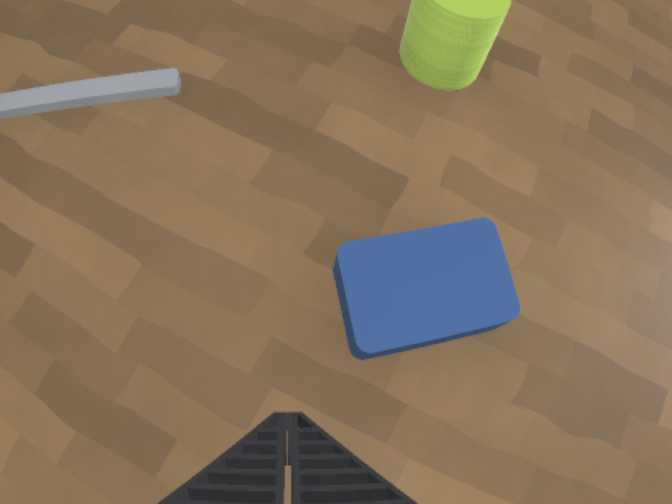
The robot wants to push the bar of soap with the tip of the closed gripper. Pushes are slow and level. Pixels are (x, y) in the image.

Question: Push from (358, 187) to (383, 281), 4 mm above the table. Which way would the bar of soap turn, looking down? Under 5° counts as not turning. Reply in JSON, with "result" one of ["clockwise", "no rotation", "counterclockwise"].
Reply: {"result": "counterclockwise"}
